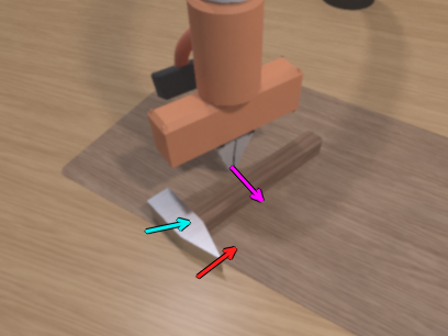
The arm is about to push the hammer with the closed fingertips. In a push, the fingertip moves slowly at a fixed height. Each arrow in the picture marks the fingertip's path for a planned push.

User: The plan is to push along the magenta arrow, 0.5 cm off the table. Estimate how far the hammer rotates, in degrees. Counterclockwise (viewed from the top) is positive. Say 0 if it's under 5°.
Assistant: -24
